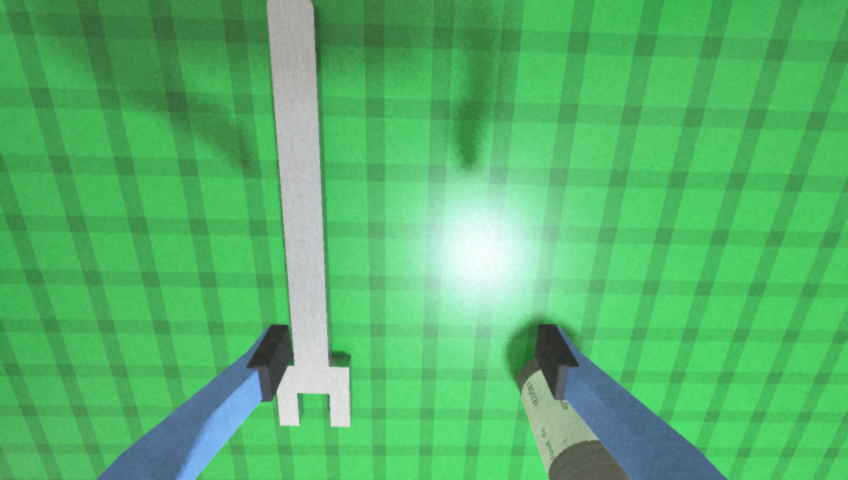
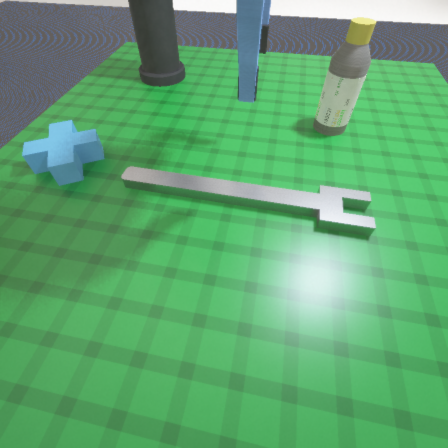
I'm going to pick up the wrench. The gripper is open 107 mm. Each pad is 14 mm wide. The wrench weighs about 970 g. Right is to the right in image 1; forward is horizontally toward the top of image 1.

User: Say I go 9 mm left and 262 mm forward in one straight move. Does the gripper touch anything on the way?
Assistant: No.
